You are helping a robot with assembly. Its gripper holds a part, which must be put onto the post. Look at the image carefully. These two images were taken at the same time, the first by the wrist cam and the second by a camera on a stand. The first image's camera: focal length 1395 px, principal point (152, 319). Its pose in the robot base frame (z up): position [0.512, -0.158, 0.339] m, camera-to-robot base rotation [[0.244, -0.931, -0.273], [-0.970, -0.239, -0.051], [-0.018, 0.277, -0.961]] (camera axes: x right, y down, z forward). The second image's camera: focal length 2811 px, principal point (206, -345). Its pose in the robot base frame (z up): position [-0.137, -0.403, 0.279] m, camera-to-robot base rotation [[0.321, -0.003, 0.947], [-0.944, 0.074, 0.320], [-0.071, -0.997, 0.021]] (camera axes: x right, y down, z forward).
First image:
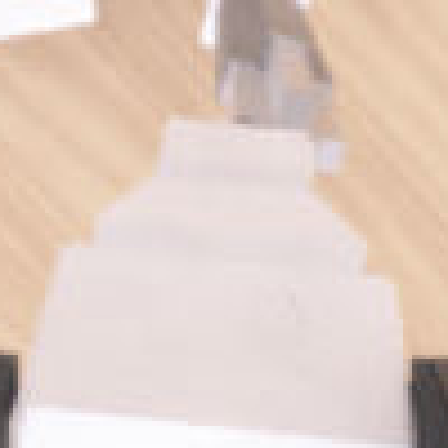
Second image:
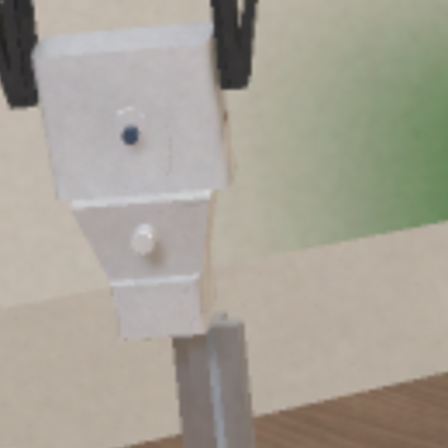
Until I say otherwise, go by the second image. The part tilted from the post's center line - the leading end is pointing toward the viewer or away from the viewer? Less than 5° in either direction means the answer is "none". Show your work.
If it were straight, the part would be seen about 73° from end-on
It's seen about 64° from end-on
Its rear end leans 73 - 64 = 9° toward the viewer, so its leading end points away from the viewer
Final answer: away

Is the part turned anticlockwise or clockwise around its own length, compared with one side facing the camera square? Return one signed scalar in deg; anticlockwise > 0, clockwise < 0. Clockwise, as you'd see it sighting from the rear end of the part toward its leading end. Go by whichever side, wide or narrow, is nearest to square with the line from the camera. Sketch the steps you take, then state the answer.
Across its leading end, its midline runs from (126, 320) to (212, 314)
Square to the camera, that would run from (126, 325) to (212, 309)
So it's rolled about 13° clockwise
Final answer: -13

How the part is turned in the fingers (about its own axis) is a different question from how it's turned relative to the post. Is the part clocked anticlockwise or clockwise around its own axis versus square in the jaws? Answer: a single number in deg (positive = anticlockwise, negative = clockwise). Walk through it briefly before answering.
Across its leading end, its midline runs from (126, 320) to (212, 314)
Square in the fingers, that would run from (126, 322) to (213, 312)
So it's rolled about 5° clockwise
Final answer: -5

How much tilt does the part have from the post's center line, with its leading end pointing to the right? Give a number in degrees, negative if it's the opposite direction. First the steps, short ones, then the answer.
Leading end at (169, 317)
50 mm back along its center line: (136, 118)
If it were straight, that would be at (148, 105)
The difference has a component of 13.0 px to the left
At about 4.36 px/mm, that's 13.0 / 4.36 = 3.0 mm
Its rear end leans asin(3.0 / 50) = 3° that way, so its leading end points to the right
Final answer: 3

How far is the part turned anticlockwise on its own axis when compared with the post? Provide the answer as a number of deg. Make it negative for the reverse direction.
9

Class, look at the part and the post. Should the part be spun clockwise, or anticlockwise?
clockwise

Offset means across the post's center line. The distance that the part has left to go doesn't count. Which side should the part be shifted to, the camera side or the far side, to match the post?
The far side, 4.7 mm.
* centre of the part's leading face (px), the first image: (230, 188)
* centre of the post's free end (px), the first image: (286, 145)
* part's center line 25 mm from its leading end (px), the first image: (224, 271)
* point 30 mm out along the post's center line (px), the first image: (299, 202)
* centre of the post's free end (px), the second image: (207, 322)
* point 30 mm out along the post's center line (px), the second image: (194, 196)
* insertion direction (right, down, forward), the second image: [0.10, 0.99, 0.06]
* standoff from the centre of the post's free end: 3.6 mm
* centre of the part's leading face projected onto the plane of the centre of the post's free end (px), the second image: (171, 332)
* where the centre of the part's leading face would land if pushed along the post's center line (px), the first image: (230, 182)

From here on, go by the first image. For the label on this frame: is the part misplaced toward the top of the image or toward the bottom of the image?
Bottom

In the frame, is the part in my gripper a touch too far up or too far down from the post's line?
down
